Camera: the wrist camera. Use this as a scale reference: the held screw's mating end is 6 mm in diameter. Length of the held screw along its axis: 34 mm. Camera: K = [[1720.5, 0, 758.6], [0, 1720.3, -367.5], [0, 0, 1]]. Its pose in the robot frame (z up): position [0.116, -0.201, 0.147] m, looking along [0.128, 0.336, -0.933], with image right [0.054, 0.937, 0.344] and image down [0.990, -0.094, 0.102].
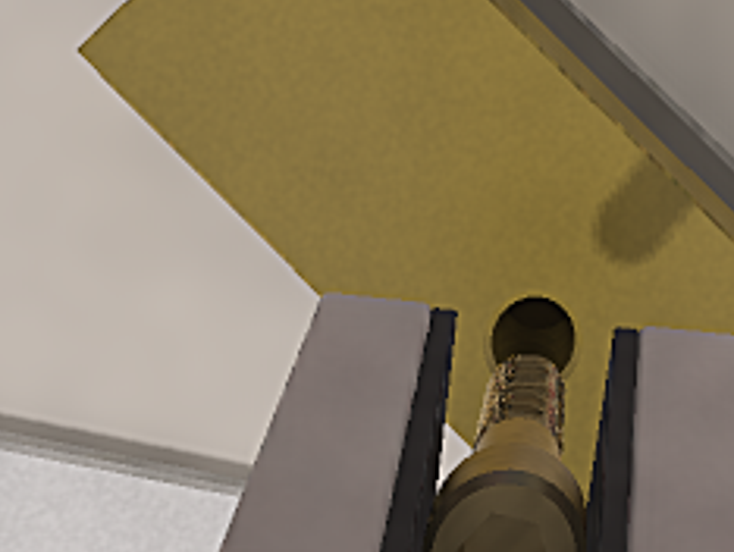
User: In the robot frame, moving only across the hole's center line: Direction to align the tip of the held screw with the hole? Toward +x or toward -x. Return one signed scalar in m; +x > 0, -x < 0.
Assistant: 0.0000

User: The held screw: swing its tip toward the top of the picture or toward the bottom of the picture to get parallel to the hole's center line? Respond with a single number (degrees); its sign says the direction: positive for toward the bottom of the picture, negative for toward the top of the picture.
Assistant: 0

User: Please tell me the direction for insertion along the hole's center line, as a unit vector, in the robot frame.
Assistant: [0.28, 0.23, -0.93]

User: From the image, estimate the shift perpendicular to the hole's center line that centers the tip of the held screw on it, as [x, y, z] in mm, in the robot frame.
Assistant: [0.0, 0.0, 0.0]

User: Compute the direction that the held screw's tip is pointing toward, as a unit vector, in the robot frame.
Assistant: [0.28, 0.22, -0.93]
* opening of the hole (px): [533, 342]
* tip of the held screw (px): [525, 393]
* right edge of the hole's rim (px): [575, 341]
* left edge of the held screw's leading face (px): [486, 394]
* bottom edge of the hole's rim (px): [532, 386]
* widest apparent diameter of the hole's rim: 89 px
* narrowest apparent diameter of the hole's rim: 83 px
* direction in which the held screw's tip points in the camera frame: [-0.10, 0.16, 0.98]
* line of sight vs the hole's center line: 13 degrees

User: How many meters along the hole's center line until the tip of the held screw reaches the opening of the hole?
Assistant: Unclear from nearly end-on: roughly 0.0110 to 0.0280 m. A side view would help.
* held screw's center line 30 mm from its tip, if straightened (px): [506, 538]
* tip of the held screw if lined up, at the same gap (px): [526, 393]
